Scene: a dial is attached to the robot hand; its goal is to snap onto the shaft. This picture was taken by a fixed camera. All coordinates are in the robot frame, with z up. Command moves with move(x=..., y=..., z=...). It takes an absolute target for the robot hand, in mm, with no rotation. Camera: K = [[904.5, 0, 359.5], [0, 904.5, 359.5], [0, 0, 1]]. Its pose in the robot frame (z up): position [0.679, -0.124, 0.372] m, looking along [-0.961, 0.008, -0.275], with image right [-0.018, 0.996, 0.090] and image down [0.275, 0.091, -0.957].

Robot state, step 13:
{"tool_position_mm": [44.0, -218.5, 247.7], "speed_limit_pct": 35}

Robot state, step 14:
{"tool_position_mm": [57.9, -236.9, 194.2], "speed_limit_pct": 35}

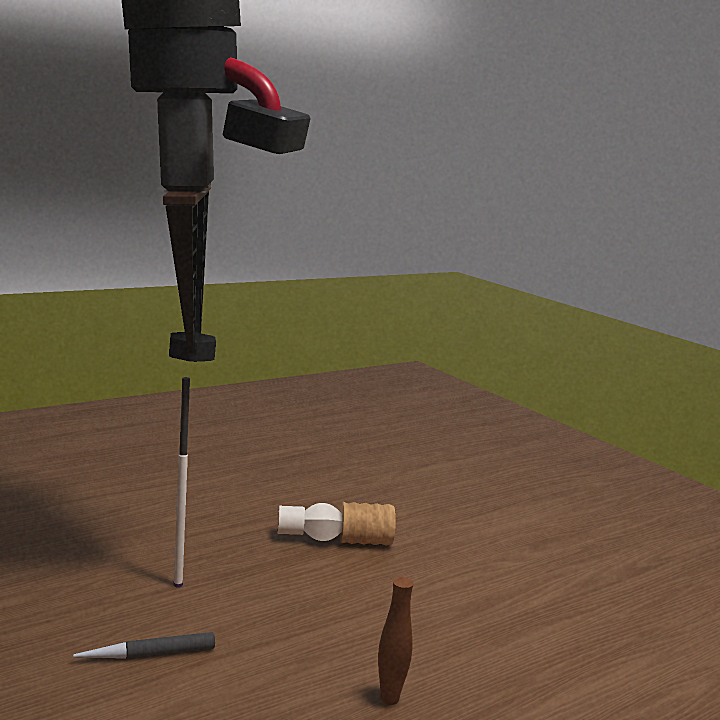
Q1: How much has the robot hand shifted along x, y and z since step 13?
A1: [13.9, -18.4, -53.5]
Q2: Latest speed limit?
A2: 35%
